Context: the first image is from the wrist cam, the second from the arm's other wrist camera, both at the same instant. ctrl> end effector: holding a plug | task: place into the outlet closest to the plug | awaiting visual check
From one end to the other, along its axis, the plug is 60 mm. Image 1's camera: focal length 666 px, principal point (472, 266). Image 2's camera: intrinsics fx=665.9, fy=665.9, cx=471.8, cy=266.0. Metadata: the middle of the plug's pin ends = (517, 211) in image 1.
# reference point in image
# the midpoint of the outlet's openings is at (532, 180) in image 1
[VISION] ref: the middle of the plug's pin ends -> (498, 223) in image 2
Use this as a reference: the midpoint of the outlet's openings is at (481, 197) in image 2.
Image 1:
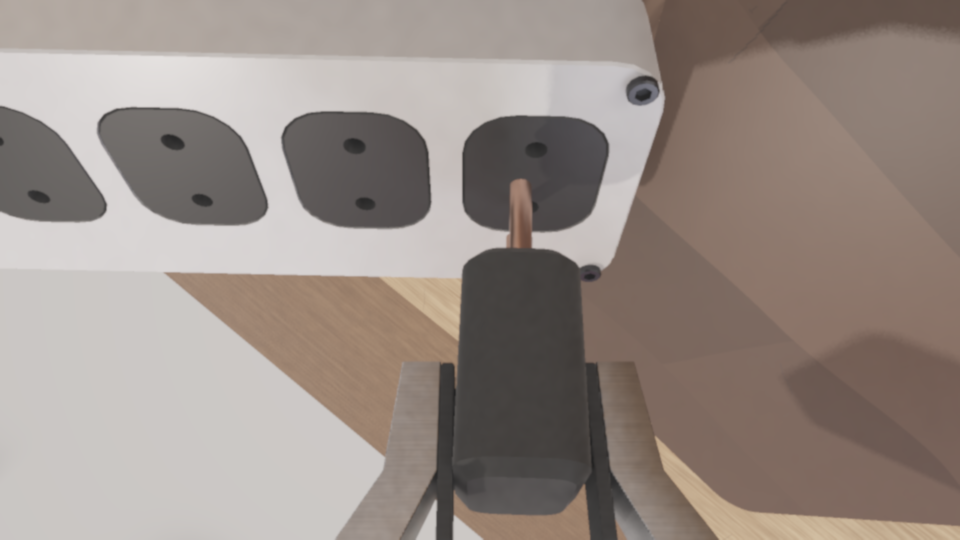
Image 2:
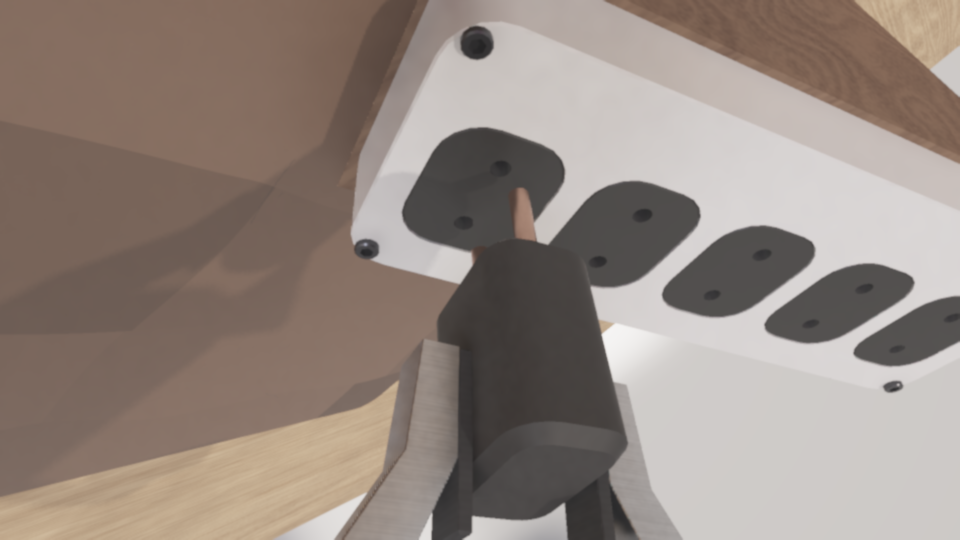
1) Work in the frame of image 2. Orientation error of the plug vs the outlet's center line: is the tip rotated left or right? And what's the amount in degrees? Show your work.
Tip at (498, 223)
50 mm back along its center line: (526, 431)
If it were straight, that would be at (515, 437)
The difference has a component of 11.1 px right
At about 5.8 px/mm, that's 11.1 / 5.8 = 1.9 mm
Its back end leans asin(1.9 / 50) = 2° that way, so its tip points left
=> left, 2 degrees
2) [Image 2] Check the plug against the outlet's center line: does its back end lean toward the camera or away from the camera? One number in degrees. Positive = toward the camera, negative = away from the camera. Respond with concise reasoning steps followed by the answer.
If it were straight, the plug would be seen about 48° from end-on
It's seen about 46° from end-on
Its back end leans 48 - 46 = 2° toward the camera, so its tip points away from the camera
=> 2
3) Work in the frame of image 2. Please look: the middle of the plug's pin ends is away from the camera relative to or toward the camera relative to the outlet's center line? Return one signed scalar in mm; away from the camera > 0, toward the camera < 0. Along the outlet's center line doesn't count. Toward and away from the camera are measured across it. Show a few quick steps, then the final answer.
Image 2: tip at (498, 223), outlet at (481, 197)
Image 1: tip at (517, 211), outlet at (532, 180)
Let g be the gap along the axis, d the offset away from image 2's camera, and s the offset to the right in image 2
s ≈ 3.4 mm
In image 2 it looks 6.0 mm out along the axis: 0.72 g + 0.7 d - 0.01 s = 6.0
In image 1 it looks 6.4 mm out along the axis: 0.76 g - 0.61 d + 0.25 s = 6.4
Solving: g = 7.8 mm, d = 0.6 mm
=> 0.6
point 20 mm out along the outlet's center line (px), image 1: (535, 254)
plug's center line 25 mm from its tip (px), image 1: (518, 315)
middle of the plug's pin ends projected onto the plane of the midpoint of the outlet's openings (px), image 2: (496, 197)
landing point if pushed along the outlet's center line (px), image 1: (517, 183)
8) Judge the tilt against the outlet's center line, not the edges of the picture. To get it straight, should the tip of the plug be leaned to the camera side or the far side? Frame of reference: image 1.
Lean it 3° to the far side.
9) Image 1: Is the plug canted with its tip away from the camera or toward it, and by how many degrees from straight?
Tip toward the camera, 3°
